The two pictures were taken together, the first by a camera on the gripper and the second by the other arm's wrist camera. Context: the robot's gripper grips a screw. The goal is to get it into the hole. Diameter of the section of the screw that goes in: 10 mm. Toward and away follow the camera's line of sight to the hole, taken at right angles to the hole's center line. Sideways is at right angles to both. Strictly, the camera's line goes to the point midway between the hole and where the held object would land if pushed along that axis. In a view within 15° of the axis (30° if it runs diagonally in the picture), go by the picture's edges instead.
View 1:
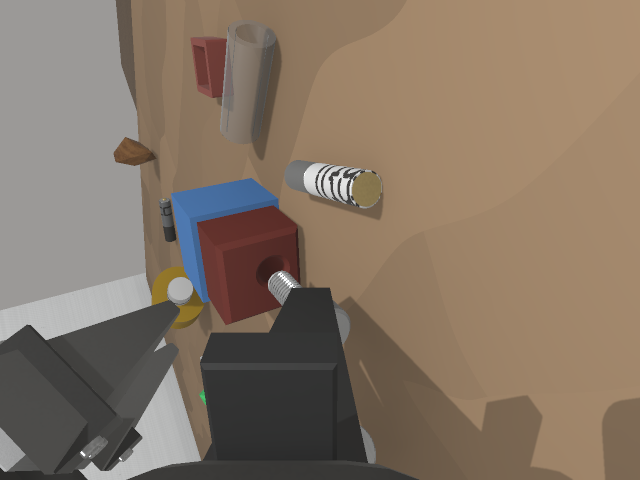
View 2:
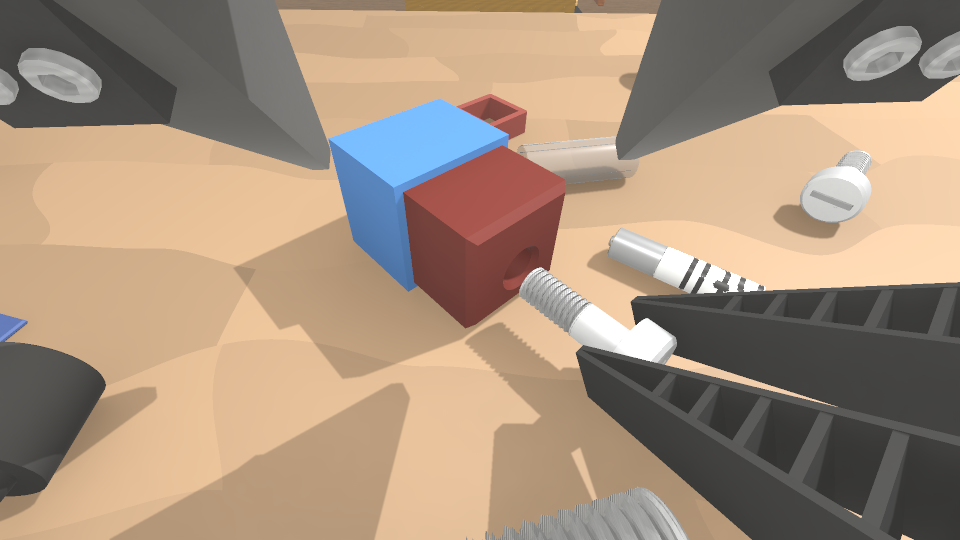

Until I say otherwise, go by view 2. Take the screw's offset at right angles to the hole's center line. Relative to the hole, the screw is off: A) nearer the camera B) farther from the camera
A
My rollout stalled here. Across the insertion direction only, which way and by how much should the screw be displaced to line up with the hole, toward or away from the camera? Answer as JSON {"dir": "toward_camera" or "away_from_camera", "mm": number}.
{"dir": "away_from_camera", "mm": 1}
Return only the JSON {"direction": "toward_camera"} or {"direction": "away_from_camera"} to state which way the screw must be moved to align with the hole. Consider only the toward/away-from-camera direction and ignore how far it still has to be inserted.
{"direction": "away_from_camera"}
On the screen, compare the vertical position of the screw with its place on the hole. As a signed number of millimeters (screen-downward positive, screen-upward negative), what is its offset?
+1 mm
